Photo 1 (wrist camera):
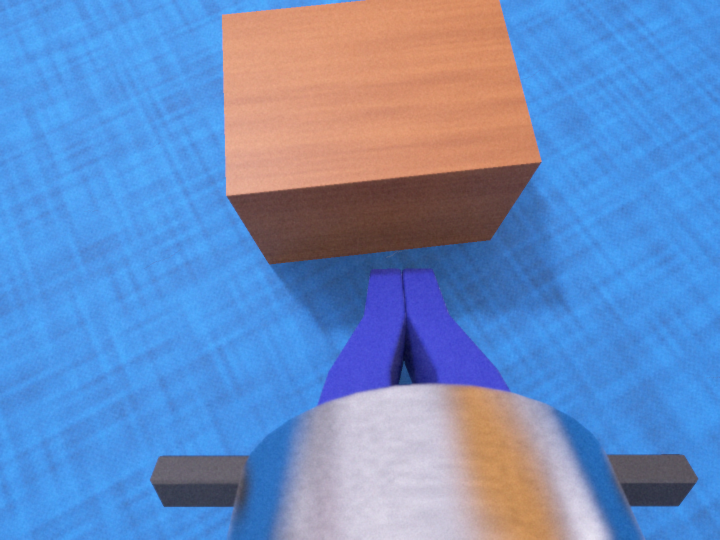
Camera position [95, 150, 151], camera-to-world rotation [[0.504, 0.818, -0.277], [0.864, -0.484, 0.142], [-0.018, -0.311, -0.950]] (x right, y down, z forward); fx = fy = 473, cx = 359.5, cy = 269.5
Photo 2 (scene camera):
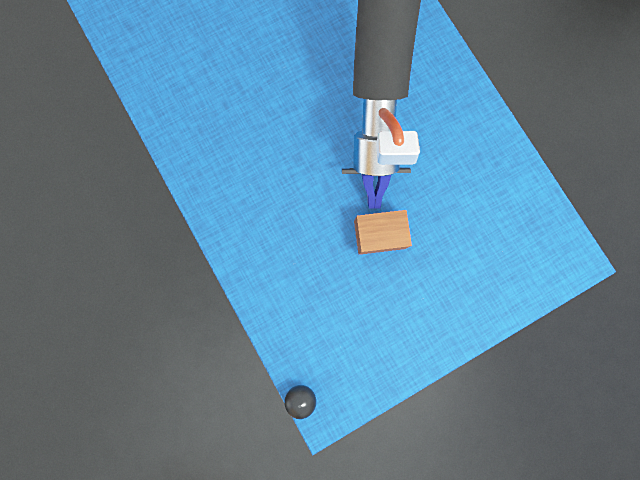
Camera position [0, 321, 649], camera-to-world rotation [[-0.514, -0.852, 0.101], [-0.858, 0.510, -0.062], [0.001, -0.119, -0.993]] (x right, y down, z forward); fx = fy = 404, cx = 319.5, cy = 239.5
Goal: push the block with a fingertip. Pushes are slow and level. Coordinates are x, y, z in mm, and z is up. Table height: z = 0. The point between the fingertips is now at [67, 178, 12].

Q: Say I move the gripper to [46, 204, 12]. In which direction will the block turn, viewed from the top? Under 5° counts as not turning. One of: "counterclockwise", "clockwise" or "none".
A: counterclockwise

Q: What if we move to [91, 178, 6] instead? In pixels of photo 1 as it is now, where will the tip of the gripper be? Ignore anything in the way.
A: [440, 365]
